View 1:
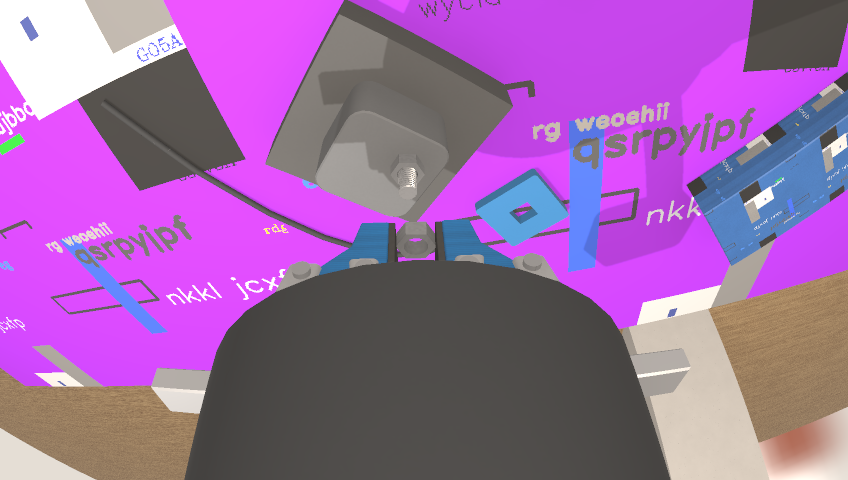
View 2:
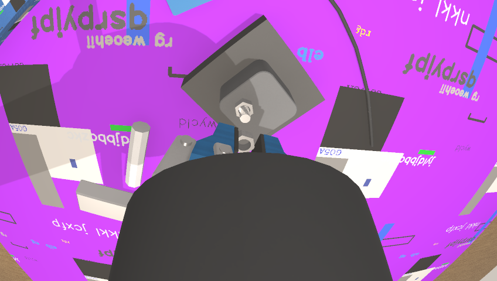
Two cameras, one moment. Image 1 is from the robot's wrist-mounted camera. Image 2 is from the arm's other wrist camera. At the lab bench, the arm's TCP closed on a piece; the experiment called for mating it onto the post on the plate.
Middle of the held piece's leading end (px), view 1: (415,233)
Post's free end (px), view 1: (407,192)
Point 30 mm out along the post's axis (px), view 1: (409,268)
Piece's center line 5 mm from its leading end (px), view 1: (415,246)
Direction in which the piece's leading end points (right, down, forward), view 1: [-0.04, -0.73, 0.68]
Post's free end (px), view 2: (245,118)
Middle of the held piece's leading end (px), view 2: (243,138)
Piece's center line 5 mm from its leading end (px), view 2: (243,144)
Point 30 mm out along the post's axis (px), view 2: (249,153)
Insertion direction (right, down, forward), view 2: [-0.07, -0.58, 0.81]
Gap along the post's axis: 18.2 mm
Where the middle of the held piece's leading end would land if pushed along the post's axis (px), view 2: (241,119)
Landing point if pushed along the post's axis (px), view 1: (414,190)
